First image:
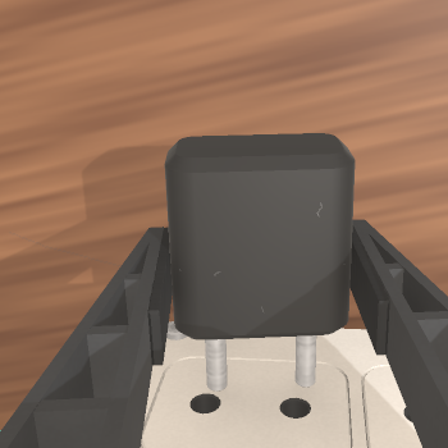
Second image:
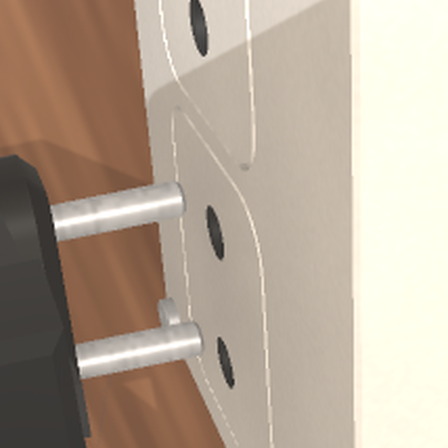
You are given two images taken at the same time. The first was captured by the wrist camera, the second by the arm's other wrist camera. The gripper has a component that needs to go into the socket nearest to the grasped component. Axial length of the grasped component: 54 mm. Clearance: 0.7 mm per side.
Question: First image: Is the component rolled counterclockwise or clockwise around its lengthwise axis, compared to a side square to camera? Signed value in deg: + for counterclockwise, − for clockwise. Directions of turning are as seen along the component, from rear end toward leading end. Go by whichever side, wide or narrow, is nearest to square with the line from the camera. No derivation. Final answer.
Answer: 3
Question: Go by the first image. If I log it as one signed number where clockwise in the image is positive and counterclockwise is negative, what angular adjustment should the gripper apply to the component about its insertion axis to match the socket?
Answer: 8°
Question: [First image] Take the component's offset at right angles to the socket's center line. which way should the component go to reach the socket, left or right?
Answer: left
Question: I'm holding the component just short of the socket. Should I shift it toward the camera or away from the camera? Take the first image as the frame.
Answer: I should shift it toward the camera.
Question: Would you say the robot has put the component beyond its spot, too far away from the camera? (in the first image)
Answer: Yes
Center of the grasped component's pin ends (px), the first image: (261, 384)
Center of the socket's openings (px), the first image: (250, 405)
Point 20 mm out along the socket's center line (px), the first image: (248, 322)
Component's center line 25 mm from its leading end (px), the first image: (260, 280)
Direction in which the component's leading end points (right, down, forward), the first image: [0.01, 0.94, 0.33]
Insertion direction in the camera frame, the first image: [0.01, 0.94, 0.33]
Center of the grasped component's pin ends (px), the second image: (191, 269)
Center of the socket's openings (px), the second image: (220, 300)
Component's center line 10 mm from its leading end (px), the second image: (111, 285)
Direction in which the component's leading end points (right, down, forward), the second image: [0.98, -0.20, -0.01]
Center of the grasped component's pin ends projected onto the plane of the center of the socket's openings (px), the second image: (207, 265)
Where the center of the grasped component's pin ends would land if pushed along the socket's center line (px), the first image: (261, 392)
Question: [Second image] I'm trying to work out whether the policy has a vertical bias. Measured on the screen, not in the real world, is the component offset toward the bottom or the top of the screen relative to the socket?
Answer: Top
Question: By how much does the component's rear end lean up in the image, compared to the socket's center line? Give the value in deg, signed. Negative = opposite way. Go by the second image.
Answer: 0
